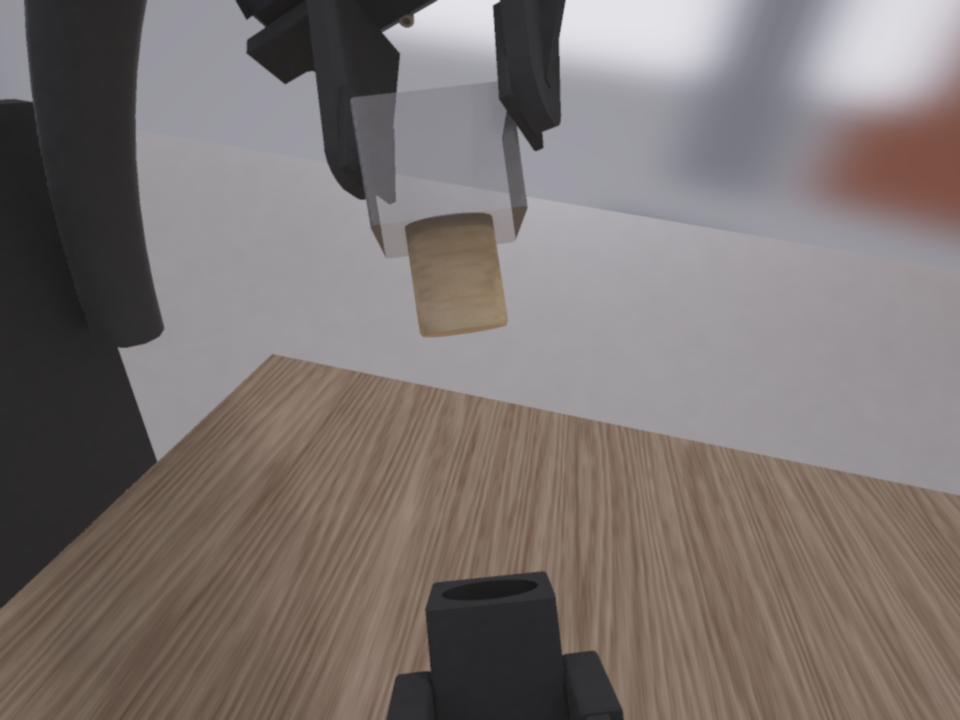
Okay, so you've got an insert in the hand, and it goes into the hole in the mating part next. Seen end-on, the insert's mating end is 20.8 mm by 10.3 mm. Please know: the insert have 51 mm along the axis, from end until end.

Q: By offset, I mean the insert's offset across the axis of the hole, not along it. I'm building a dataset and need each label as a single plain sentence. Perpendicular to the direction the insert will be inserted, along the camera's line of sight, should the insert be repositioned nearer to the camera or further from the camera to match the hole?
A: It should be repositioned further from the camera.
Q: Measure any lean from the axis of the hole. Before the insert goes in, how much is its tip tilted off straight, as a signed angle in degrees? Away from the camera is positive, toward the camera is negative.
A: +2°
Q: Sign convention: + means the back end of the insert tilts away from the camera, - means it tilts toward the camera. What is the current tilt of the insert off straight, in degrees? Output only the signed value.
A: -2
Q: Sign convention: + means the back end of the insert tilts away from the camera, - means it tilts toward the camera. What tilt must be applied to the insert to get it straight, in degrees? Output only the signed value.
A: +2
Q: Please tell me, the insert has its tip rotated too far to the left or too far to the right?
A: Too far to the right.
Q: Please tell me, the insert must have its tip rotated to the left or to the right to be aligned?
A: To the left.
